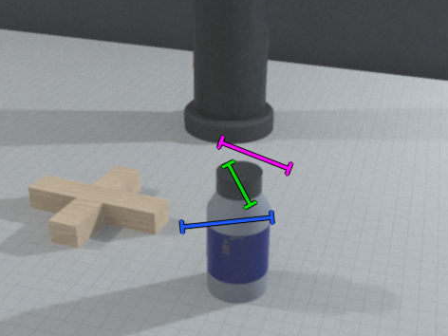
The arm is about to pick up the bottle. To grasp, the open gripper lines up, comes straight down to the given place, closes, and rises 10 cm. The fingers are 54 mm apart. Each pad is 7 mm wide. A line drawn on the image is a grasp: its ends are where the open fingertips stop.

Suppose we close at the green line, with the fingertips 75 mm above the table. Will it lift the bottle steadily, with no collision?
Yes.
